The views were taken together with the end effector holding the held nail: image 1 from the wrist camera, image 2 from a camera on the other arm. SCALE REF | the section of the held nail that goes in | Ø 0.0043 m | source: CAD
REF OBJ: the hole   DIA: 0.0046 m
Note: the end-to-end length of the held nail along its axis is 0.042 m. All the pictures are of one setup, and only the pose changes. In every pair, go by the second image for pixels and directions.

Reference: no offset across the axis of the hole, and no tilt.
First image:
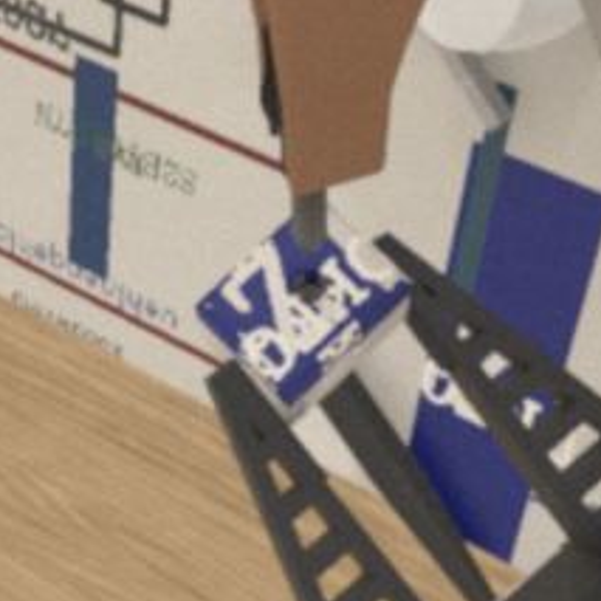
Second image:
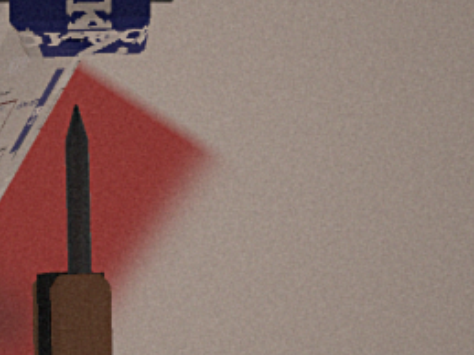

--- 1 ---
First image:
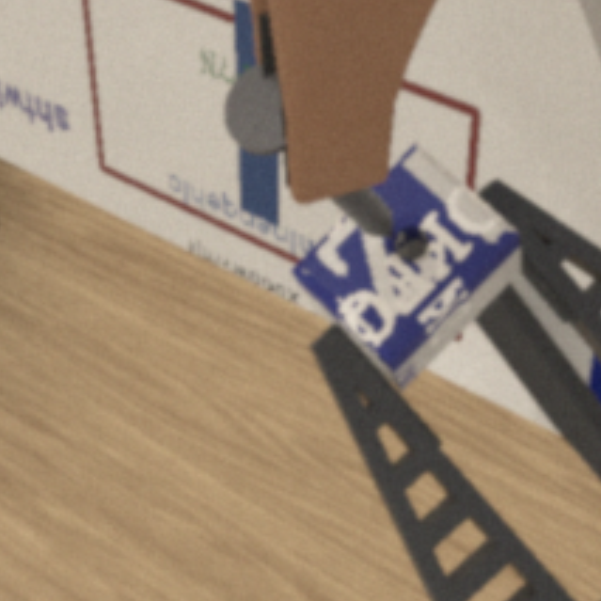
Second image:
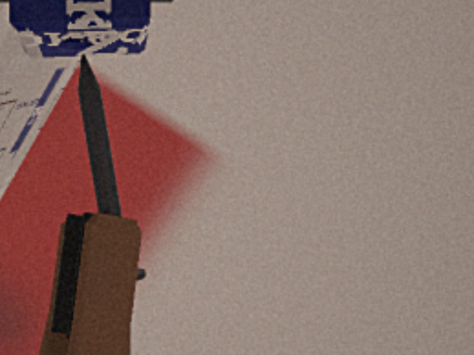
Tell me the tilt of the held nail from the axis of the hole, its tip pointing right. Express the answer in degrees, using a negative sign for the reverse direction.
-9
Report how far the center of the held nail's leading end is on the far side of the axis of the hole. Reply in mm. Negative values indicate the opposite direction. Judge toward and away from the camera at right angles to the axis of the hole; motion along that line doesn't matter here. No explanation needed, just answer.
1.7
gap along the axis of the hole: 1.5 mm
